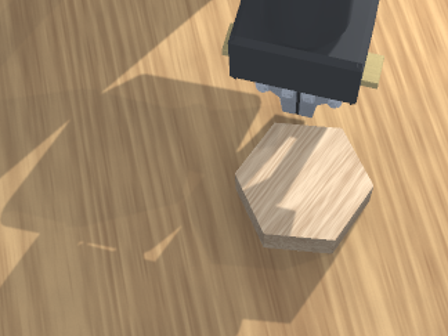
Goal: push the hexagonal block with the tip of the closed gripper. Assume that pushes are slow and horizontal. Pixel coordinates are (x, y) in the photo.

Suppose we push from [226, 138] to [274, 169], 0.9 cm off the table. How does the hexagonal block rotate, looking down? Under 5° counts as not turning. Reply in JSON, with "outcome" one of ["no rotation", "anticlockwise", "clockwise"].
{"outcome": "no rotation"}
